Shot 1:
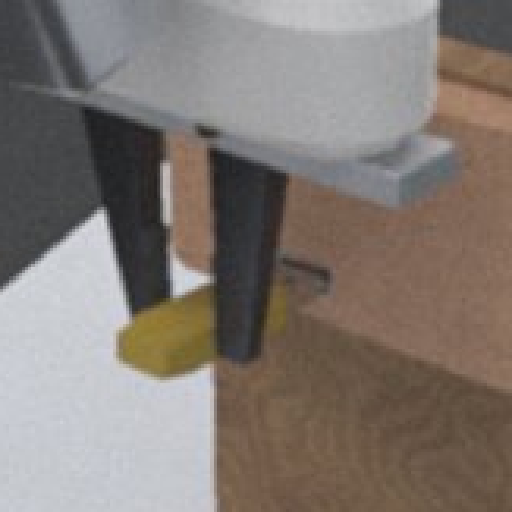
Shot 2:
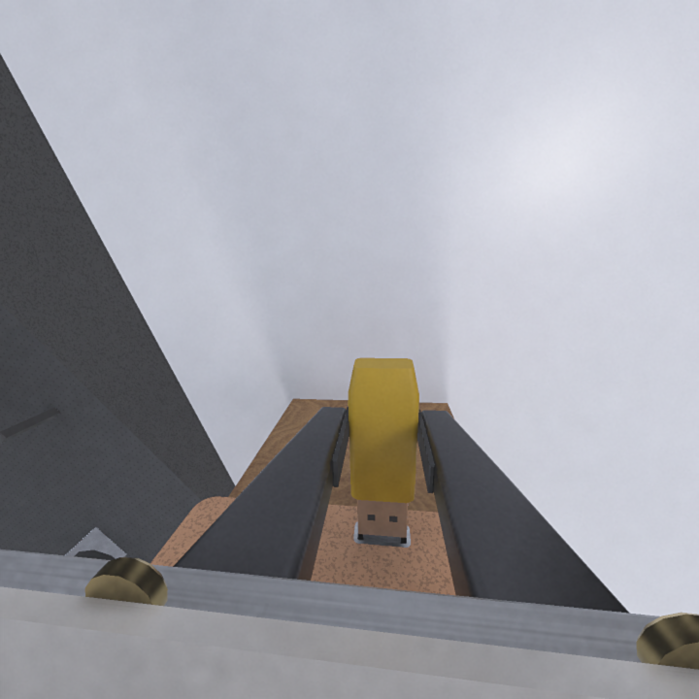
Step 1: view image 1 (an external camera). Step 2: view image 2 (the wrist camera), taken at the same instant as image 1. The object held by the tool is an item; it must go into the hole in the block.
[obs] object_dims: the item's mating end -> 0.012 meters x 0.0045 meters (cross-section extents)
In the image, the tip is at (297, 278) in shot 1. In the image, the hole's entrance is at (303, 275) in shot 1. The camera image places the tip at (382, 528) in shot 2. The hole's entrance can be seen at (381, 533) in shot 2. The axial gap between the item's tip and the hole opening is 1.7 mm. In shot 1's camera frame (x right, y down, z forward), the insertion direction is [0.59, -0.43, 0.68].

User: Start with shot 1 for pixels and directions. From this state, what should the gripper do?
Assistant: It's lined up and straight, so push it straight in.
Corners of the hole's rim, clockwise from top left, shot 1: (279, 255), (328, 273), (327, 296), (279, 277)
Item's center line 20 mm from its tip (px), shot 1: (230, 311)
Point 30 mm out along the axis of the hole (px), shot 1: (201, 326)
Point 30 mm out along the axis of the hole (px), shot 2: (383, 430)
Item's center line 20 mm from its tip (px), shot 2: (382, 462)
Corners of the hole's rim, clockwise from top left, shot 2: (358, 523), (405, 527), (407, 544), (357, 540)
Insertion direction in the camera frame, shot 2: [0.02, 0.95, 0.30]
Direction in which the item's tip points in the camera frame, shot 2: [0.03, 0.95, 0.30]
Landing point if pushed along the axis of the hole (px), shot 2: (382, 533)
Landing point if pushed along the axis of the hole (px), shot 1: (303, 275)
